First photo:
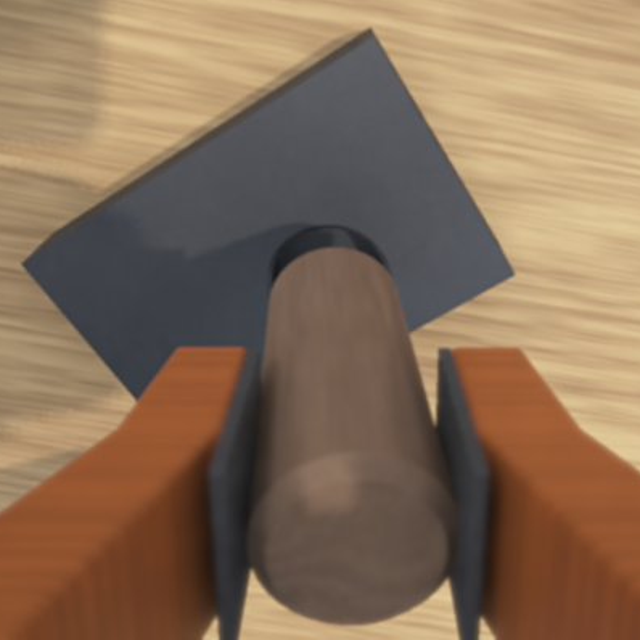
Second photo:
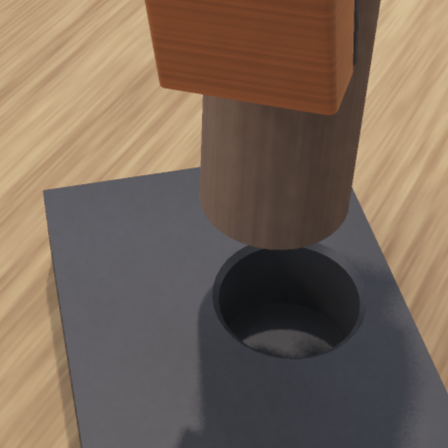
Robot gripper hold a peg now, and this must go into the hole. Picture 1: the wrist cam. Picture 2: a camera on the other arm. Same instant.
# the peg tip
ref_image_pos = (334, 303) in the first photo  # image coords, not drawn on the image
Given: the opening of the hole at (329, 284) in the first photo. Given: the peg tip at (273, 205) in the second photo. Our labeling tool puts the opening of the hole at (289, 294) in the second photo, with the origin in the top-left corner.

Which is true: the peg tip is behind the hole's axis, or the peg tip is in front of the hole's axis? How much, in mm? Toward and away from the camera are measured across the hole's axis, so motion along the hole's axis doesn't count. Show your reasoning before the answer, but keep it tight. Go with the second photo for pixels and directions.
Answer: The second photo: tip at (273, 205), hole at (289, 294)
The first photo: tip at (334, 303), hole at (329, 284)
Let g be the gap along the axis, d the offset away from the second photo's camera, and s the offset to the right in the second photo
s ≈ -3.8 mm
In the second photo it looks 13.1 mm out along the axis: 0.64 g + 0.77 d + 0.01 s = 13.1
In the first photo it looks 1.1 mm across the axis (right is positive): 0.96 d + 0.28 s = 1.1
Solving: g = 17.8 mm, d = 2.3 mm
Answer: 2.3 mm behind

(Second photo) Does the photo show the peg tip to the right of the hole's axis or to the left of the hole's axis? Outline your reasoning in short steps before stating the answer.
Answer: Tip at (273, 205), hole at (289, 294)
Gap along the axis ≈ 18.1 mm
Pushed straight in, it lands at (267, 282)
Its miss has a component of 23.4 px to the left
Scale that way ≈ 6.1 px/mm
Offset = 23.4 / 6.1 = 3.8 mm
Answer: Left

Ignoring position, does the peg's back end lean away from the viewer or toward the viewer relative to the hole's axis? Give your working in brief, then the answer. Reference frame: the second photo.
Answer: Tip at (273, 205)
10 mm back along its center line: (278, 155)
If it were straight, that would be at (277, 158)
The difference has a component of 2.6 px away from the viewer
At about 4.64 px/mm, that's 2.6 / 4.64 = 0.6 mm
Its back end leans asin(0.6 / 10) = 3° that way, so its tip points toward the viewer
Answer: Away
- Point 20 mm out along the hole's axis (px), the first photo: (326, 330)
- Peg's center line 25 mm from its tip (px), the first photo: (340, 375)
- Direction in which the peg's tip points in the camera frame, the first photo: [-0.06, -0.36, 0.93]
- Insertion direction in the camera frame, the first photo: [0.00, -0.37, 0.93]
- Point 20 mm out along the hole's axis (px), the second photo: (298, 209)
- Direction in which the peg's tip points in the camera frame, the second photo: [-0.07, 0.78, 0.62]
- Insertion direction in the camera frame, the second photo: [-0.06, 0.75, 0.66]
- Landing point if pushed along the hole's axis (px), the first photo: (335, 264)

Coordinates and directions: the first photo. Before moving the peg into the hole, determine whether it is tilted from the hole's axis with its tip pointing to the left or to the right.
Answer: Left

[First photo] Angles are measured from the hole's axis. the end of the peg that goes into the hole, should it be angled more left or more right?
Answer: right
